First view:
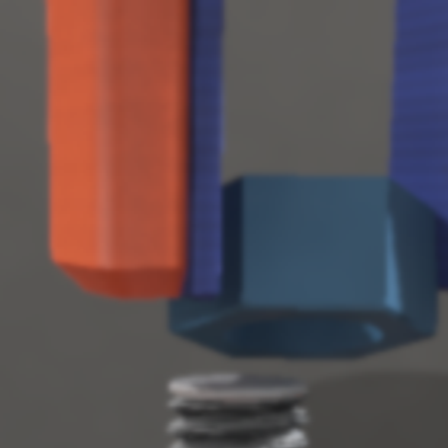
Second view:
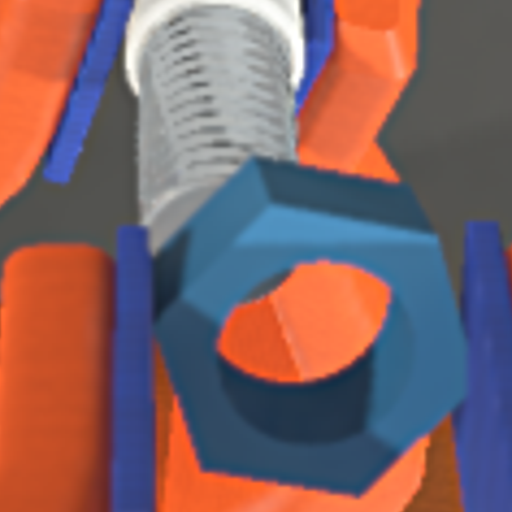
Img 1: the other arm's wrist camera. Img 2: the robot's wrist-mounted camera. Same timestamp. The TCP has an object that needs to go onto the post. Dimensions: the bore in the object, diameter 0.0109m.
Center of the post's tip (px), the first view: [238, 381]
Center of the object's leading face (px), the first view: [302, 336]
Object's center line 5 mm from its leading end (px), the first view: [303, 262]
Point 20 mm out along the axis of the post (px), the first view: [243, 72]
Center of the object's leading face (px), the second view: [295, 295]
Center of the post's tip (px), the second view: [221, 246]
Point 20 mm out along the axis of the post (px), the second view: [230, 484]
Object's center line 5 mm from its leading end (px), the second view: [307, 330]
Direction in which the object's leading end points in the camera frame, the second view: [-0.11, -0.40, 0.91]
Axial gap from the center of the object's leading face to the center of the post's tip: 3.1 mm
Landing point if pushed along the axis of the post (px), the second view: [293, 262]
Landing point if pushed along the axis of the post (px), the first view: [301, 381]

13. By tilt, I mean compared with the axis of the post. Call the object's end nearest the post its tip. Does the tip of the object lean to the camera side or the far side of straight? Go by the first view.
It leans to the camera side, by 17°.

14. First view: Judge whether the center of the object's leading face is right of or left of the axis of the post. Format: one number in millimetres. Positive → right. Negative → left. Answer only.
4.3

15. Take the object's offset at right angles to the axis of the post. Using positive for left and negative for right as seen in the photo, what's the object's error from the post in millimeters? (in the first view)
-4.3 mm
